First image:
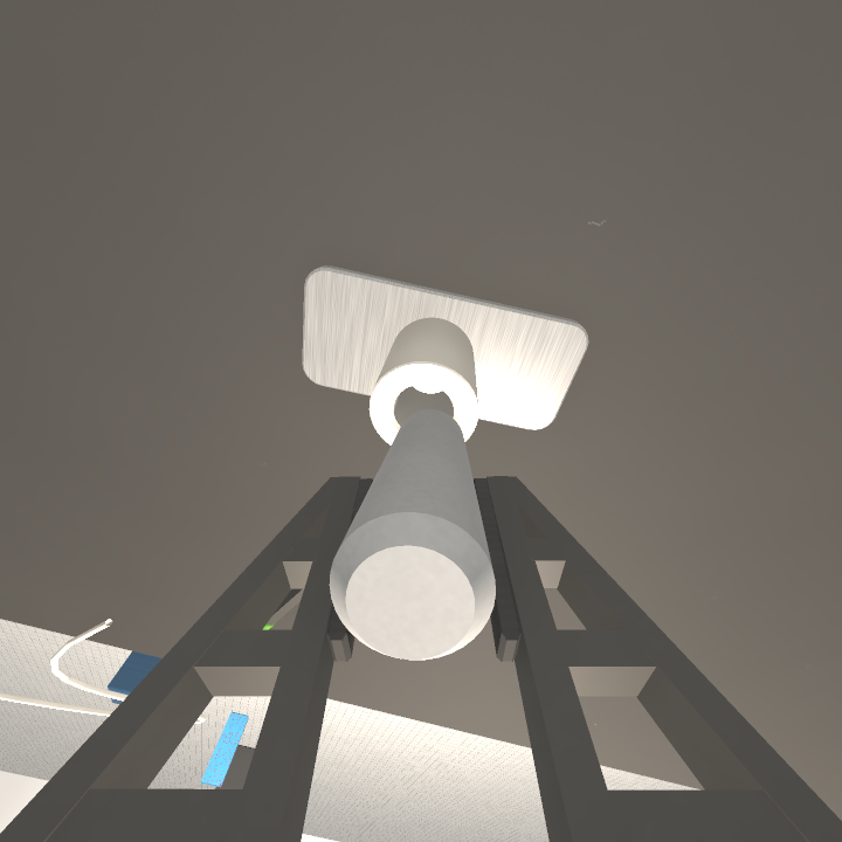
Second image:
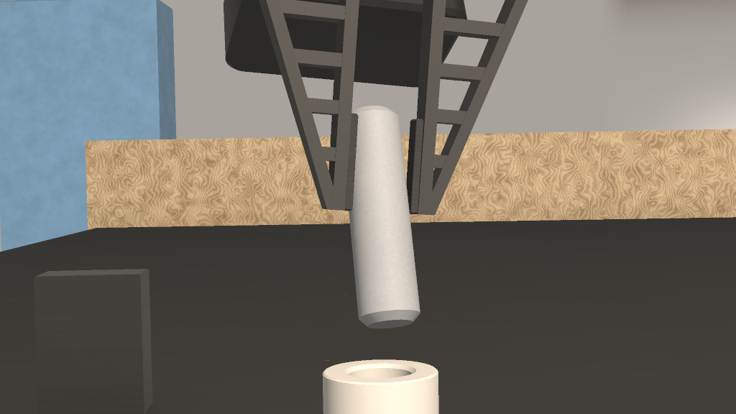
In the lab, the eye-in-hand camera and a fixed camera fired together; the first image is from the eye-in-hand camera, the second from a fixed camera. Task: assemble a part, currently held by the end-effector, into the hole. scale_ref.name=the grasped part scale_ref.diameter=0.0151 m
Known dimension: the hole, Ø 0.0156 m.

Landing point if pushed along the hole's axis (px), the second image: [391, 370]
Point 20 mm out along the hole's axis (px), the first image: [415, 461]
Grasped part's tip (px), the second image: [390, 324]

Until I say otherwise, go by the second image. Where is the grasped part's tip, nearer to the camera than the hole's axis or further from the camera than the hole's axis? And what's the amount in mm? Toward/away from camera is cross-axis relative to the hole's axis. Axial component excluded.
Further, 0.4 mm

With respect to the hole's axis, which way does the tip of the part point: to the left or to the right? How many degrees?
Right, 5 deg
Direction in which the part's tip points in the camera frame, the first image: [0.06, -0.20, 0.98]

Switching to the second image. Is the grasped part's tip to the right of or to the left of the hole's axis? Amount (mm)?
Right, 2.6 mm

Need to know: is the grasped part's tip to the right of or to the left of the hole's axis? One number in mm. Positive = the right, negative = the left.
2.6
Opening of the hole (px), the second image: [380, 370]
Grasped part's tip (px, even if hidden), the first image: [430, 440]

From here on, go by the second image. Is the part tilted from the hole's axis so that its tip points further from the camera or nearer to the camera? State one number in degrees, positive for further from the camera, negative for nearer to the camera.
-19

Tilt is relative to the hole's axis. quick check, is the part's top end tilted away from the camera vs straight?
yes
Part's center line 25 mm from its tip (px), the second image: [380, 225]
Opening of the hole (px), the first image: [423, 413]
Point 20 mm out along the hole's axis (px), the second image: [378, 288]
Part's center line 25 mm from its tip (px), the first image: [425, 479]
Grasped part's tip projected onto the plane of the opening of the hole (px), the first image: [433, 415]

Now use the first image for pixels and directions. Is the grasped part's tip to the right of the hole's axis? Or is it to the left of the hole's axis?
Right

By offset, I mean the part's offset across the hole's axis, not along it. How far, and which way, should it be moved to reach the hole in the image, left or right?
2.6 mm left
